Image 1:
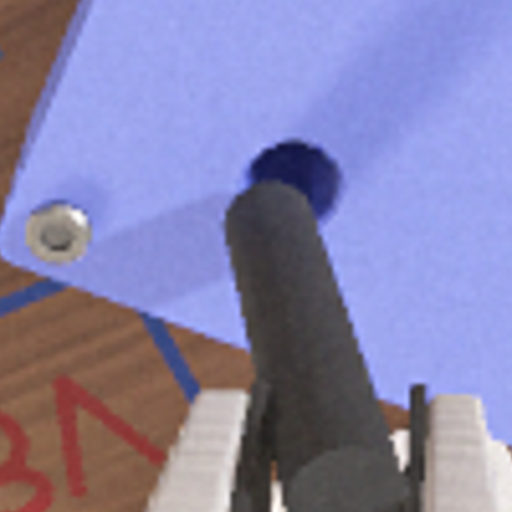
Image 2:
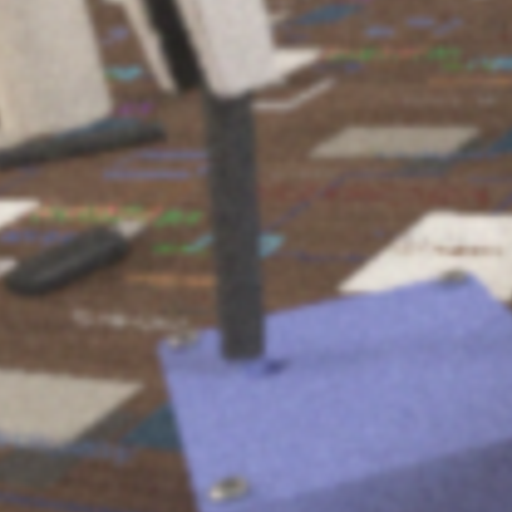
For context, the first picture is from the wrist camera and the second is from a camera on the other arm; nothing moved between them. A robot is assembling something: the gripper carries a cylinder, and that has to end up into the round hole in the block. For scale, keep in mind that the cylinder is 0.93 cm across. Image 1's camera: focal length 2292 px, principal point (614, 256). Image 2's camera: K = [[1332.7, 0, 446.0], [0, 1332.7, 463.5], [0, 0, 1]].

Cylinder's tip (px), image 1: (269, 225)
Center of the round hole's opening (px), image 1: (291, 187)
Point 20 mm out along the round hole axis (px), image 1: (290, 269)
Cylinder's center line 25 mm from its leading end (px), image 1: (291, 305)
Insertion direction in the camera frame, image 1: [-0.12, -0.42, 0.90]
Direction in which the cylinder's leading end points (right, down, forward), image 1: [-0.22, -0.30, 0.93]
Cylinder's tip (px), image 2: (242, 353)
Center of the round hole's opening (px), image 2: (264, 366)
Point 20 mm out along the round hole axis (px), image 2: (243, 273)
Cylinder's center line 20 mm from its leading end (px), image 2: (237, 258)
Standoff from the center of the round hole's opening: 3.5 mm
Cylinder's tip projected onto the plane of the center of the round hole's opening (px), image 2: (246, 368)
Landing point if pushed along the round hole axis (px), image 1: (270, 211)
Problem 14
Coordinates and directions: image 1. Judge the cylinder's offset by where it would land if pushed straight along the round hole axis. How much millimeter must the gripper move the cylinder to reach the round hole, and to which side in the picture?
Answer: 2.1 mm to the right
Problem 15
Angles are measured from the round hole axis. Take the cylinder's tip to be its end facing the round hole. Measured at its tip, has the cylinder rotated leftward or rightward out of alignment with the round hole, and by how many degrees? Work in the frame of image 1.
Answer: Leftward, 5.4°
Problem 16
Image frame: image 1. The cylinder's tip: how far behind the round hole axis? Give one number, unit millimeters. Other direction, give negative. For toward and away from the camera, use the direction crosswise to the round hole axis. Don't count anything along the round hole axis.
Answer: 2.8
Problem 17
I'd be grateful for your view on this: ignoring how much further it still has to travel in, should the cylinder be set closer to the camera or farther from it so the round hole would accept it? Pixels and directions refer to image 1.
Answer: closer
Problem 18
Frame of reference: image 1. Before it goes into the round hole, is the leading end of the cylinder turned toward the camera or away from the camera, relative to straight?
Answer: away
